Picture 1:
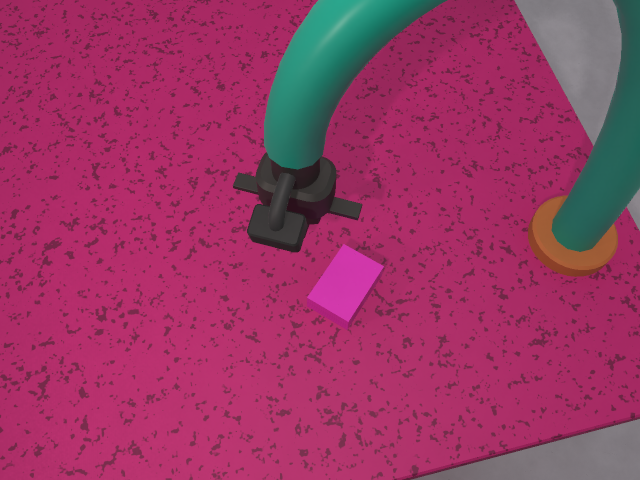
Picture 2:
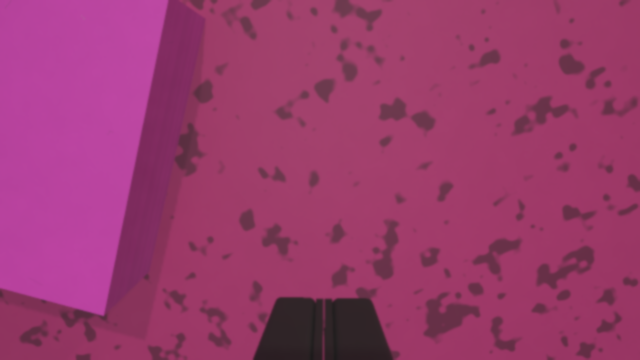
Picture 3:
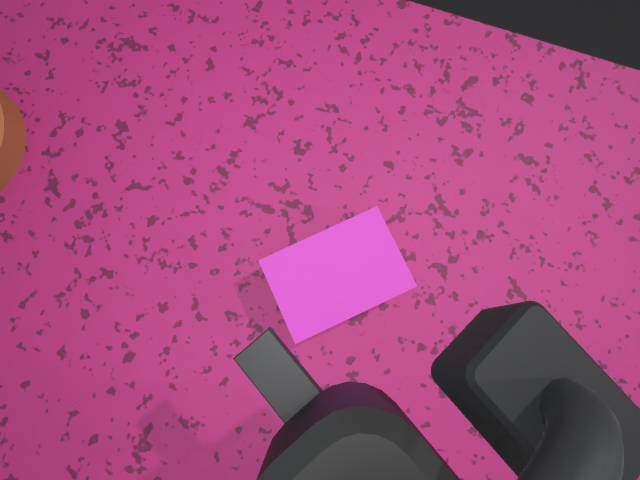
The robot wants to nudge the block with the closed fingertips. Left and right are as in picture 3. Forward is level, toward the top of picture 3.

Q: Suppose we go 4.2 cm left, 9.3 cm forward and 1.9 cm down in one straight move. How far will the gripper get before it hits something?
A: About 3.7 cm
